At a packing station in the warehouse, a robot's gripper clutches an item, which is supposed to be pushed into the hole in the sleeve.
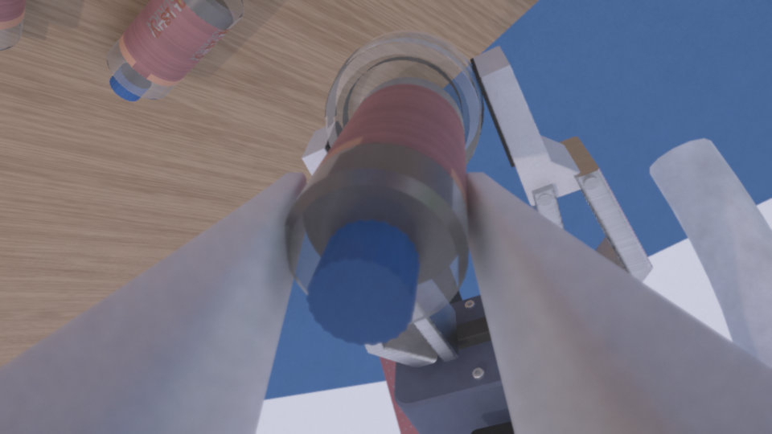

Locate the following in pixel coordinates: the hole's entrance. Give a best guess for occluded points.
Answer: (401,124)
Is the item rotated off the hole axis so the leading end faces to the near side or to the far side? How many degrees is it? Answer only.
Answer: Near side, 3°
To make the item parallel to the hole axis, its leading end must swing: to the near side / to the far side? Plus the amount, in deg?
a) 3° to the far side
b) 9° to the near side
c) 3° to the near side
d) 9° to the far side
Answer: a
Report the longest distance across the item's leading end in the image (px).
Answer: 96 px
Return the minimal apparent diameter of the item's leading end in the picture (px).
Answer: 92 px
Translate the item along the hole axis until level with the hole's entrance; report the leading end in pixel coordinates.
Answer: (409,130)
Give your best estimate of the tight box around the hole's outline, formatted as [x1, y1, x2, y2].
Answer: [341, 61, 463, 181]
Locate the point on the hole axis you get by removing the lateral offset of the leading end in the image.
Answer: (400,125)
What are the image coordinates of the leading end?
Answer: (408,130)
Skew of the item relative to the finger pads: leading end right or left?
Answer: Right
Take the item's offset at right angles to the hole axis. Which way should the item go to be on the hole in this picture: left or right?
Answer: left
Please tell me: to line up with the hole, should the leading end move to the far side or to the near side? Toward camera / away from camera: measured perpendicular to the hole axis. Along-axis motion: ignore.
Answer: Near side
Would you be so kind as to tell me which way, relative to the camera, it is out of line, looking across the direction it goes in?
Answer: Away from the camera
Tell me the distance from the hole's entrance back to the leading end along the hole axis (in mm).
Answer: 1 mm
